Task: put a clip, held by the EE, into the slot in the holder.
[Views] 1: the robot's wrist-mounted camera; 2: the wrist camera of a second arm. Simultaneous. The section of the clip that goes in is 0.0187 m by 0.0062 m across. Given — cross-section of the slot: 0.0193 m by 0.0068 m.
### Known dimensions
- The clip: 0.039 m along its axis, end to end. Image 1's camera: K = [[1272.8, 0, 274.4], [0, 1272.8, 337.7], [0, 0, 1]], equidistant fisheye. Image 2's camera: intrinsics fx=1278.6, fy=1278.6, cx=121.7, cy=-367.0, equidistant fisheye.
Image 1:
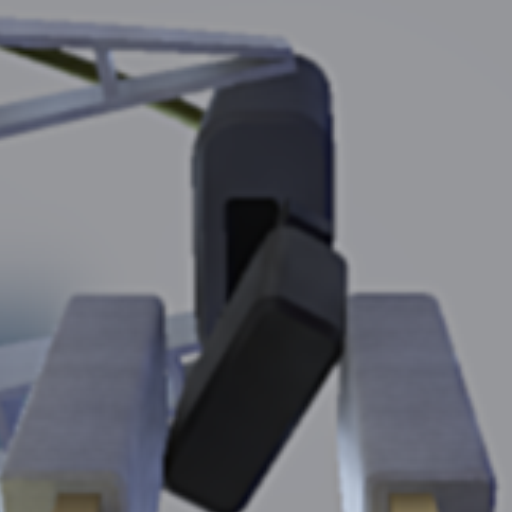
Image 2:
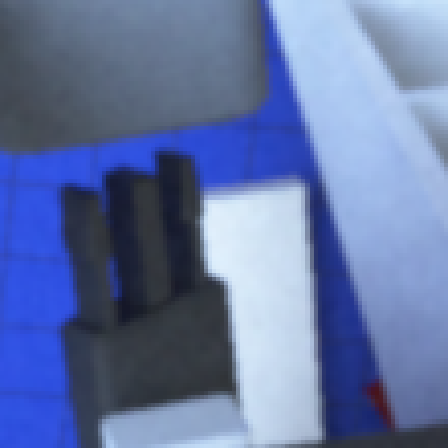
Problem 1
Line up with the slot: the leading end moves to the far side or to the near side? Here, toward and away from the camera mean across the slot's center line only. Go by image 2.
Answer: near side
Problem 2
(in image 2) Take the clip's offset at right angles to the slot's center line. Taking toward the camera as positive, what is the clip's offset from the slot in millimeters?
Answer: -3.5 mm
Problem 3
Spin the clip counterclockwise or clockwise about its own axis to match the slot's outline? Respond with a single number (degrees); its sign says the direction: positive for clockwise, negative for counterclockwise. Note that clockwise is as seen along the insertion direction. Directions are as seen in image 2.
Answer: -29
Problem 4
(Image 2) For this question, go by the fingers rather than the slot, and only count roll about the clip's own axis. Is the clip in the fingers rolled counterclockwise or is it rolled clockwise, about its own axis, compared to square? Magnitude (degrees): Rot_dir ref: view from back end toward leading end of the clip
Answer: clockwise, 29°
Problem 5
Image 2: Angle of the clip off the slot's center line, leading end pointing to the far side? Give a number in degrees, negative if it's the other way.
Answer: 2
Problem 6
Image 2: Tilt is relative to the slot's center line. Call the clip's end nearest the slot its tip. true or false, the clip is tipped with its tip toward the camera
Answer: false
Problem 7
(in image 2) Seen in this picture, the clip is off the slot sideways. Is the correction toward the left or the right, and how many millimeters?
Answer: Toward the left, 2.6 mm
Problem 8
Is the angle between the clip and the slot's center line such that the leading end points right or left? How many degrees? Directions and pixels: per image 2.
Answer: 0°
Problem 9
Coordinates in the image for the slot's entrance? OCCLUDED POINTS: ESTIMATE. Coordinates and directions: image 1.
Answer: (252, 271)
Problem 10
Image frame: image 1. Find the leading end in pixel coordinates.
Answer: (275, 269)
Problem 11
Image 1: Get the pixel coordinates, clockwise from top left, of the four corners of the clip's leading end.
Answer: (287, 197), (334, 222), (265, 338), (219, 314)
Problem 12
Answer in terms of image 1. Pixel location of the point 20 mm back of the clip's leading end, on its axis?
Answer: (263, 334)
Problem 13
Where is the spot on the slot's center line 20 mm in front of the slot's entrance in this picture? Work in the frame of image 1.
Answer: (244, 333)
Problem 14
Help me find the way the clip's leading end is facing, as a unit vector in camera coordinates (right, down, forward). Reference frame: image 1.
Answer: [0.07, -0.39, 0.92]
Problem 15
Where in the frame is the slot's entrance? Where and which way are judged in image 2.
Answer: (100, 125)
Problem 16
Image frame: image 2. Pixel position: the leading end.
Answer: (128, 171)
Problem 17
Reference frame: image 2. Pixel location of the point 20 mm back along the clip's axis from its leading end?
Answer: (146, 313)
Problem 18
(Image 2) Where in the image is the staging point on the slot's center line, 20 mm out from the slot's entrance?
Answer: (118, 273)
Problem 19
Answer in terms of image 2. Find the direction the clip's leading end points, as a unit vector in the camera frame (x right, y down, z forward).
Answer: [-0.12, -0.99, 0.07]
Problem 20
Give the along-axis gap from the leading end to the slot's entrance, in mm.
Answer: 7.8 mm
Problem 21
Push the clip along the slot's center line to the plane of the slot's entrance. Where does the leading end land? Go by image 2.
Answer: (121, 113)
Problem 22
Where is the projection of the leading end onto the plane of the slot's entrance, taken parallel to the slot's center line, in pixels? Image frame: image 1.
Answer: (277, 248)
